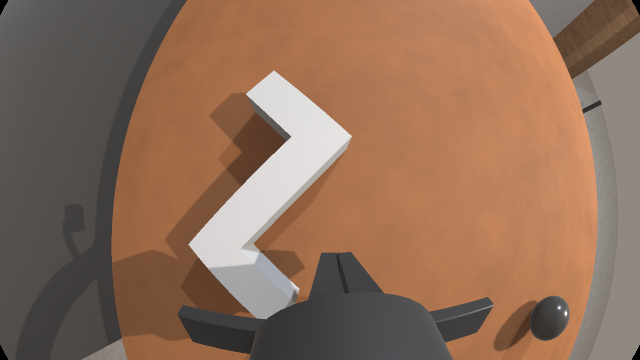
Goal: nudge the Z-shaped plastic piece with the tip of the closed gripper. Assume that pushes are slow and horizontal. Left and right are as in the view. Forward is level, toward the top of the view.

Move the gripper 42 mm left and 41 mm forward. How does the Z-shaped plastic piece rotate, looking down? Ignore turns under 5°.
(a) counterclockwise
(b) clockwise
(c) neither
c
